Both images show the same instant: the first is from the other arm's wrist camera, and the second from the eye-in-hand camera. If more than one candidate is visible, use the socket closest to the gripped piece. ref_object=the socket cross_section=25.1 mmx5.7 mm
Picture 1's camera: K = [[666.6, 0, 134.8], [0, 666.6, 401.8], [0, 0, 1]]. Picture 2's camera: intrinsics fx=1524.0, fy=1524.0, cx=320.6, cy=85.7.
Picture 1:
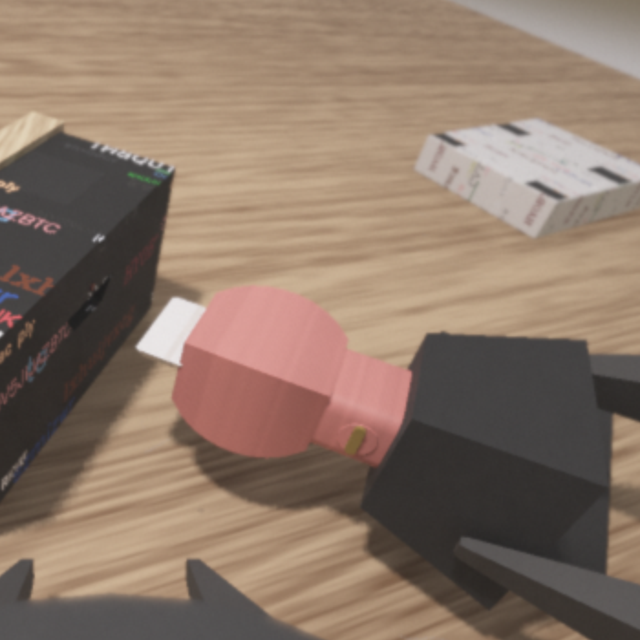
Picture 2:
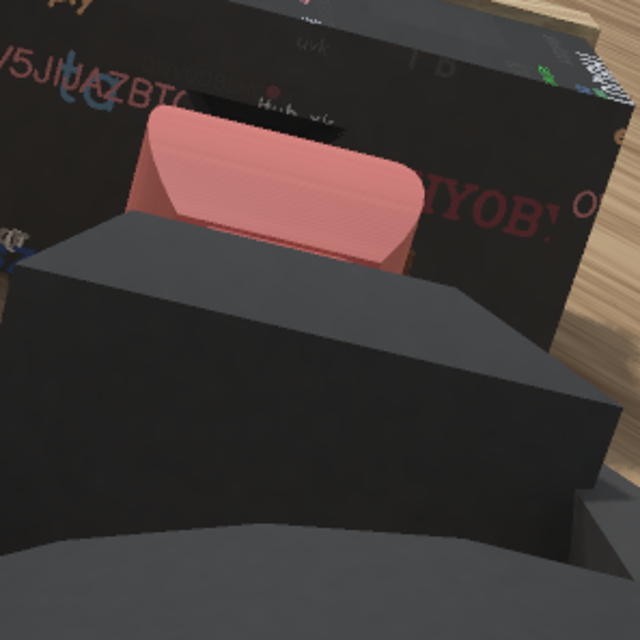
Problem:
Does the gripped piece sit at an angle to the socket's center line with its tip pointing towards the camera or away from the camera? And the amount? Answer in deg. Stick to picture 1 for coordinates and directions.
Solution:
0°
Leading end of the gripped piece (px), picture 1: (153, 329)
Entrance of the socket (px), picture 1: (89, 305)
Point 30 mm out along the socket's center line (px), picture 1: (203, 347)
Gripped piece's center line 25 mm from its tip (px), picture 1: (252, 366)
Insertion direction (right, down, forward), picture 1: [-0.91, -0.36, 0.21]
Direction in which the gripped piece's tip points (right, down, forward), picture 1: [-0.91, -0.36, 0.21]
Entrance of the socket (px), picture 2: (262, 127)
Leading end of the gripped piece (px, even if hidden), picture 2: (261, 168)
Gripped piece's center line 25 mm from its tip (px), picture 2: (260, 241)
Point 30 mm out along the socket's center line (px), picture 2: (262, 203)
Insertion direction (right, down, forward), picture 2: [-0.03, -0.30, 0.95]
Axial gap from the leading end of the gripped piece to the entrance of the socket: 17.3 mm
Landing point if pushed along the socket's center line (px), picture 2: (262, 126)
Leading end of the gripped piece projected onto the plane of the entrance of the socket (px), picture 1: (89, 306)
